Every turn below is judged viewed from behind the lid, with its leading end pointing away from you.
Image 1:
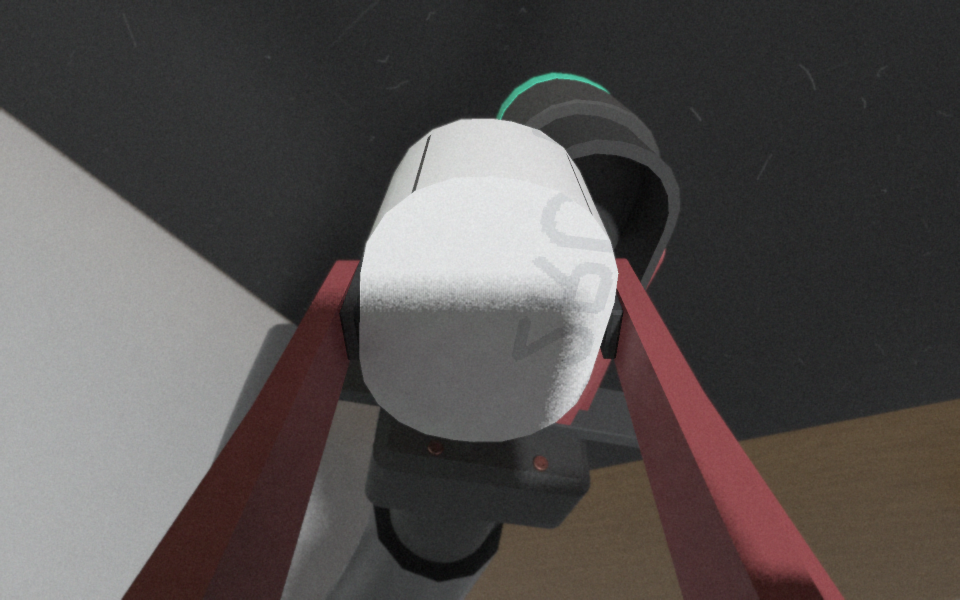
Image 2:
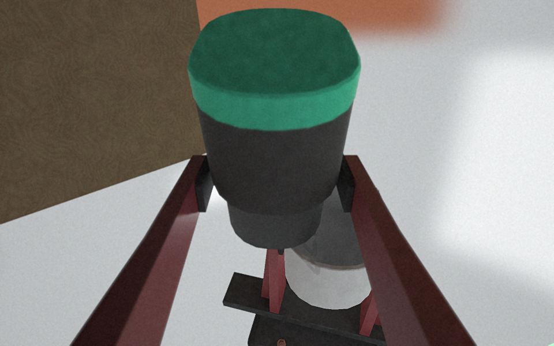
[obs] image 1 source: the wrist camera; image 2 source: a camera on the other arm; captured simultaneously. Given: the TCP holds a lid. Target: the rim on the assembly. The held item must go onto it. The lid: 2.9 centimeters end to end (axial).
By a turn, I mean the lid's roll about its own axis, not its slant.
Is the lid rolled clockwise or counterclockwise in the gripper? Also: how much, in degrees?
8 deg clockwise
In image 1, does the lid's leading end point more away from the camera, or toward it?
Away
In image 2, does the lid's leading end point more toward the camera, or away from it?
Toward
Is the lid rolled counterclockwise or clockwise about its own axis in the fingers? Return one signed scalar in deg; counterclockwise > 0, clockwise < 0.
-8
